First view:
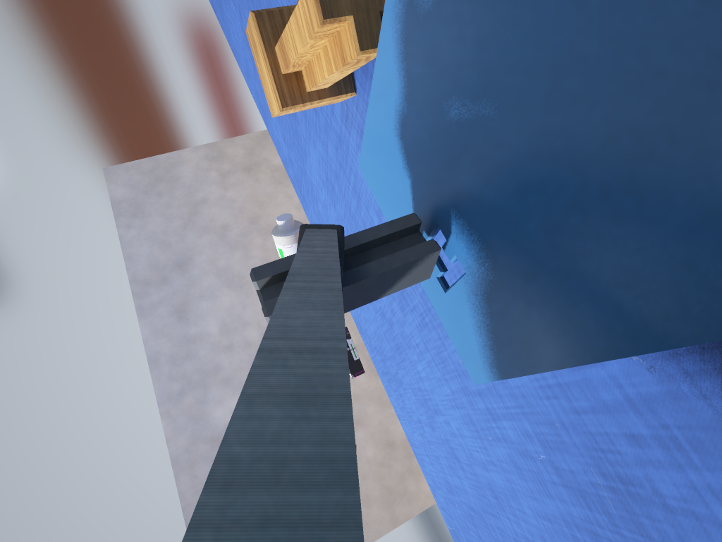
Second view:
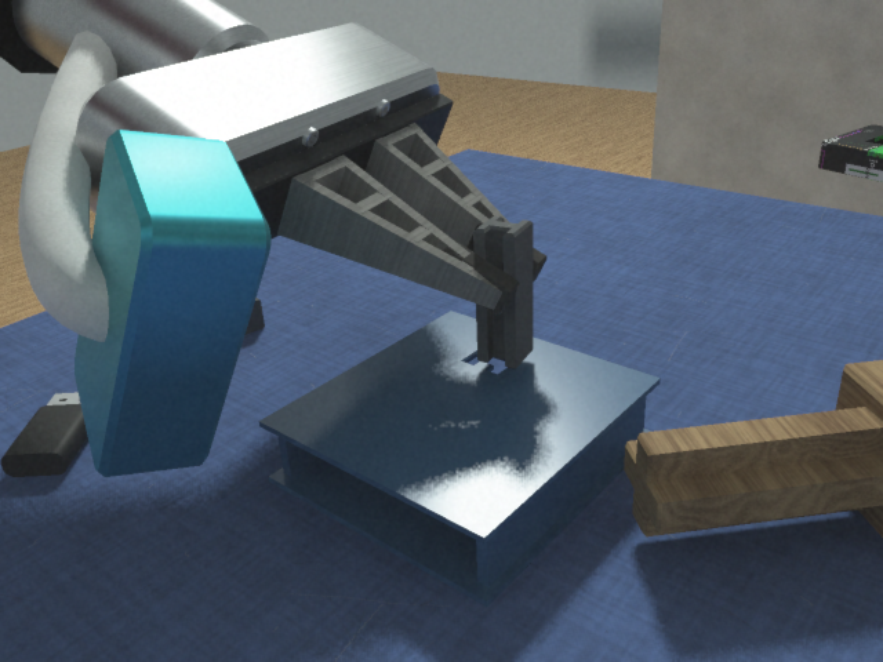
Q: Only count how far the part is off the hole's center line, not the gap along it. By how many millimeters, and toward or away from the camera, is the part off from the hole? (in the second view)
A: 3.1 mm toward the camera.

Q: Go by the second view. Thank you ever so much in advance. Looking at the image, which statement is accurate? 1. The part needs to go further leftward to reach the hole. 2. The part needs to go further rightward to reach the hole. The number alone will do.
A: 1

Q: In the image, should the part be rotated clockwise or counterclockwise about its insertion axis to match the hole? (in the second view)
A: clockwise

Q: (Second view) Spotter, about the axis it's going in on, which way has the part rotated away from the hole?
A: Counterclockwise
